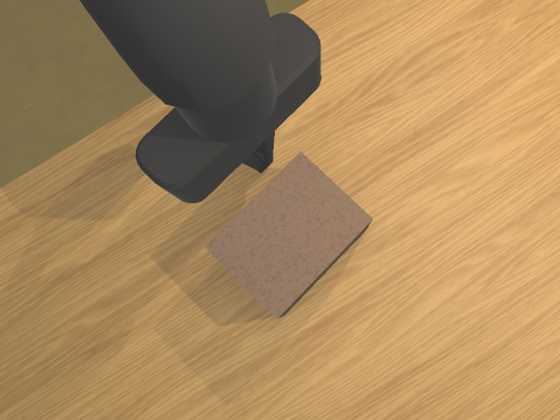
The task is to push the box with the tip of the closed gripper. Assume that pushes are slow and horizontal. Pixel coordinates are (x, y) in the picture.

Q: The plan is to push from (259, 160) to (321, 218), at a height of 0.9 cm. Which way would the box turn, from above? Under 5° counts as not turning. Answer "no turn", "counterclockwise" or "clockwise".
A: clockwise
